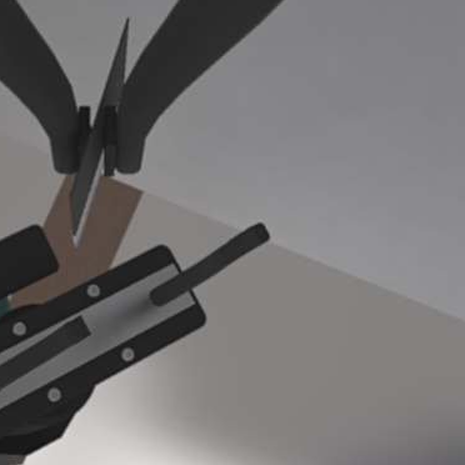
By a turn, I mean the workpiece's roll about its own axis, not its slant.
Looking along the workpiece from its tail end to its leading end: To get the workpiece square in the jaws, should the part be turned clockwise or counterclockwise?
counterclockwise
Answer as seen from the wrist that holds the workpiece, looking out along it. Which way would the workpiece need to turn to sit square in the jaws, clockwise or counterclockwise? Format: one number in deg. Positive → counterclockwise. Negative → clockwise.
+17
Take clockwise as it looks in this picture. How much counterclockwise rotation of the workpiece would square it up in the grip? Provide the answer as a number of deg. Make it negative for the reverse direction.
+17
